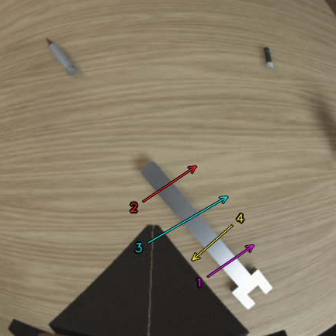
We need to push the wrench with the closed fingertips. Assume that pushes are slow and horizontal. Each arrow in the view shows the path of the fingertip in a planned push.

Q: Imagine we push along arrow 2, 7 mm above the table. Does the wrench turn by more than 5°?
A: Yes

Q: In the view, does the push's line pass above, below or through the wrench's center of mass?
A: Above it

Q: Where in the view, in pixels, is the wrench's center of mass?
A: (217, 249)

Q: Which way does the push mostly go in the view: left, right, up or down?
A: right

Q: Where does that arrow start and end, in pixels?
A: From (143, 201) to (195, 166)
